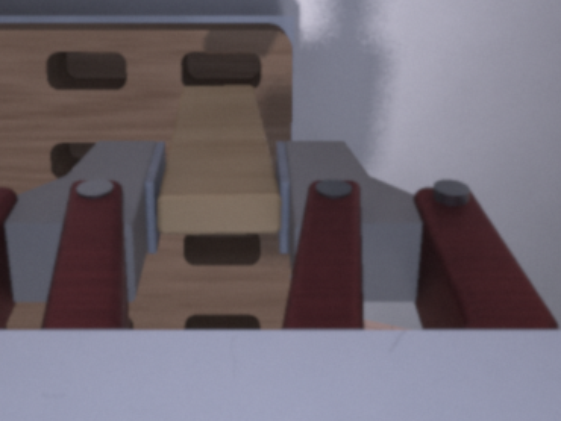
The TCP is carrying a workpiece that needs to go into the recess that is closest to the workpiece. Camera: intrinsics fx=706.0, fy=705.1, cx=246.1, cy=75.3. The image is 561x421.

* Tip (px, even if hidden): (218, 97)
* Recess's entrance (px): (221, 71)
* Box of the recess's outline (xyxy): [180, 51, 261, 90]
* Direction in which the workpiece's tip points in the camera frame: [-0.04, -0.19, 0.98]
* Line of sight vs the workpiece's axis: 13°
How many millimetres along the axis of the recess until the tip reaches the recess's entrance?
Can't tell exactly when looking along the axis: roughly 8 to 28 mm. A side view would settle it.
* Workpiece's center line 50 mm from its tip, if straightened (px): (206, 149)
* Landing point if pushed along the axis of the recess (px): (221, 80)
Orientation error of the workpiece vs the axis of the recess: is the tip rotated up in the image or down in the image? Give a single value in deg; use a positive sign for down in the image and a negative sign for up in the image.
-2
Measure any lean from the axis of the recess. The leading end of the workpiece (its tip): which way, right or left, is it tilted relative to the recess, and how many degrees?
Left, 2°
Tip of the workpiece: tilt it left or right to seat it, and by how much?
Right by 2°
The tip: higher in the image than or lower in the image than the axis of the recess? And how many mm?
Lower, 2.7 mm
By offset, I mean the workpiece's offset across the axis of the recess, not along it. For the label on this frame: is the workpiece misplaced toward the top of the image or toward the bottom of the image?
Bottom
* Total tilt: 3°
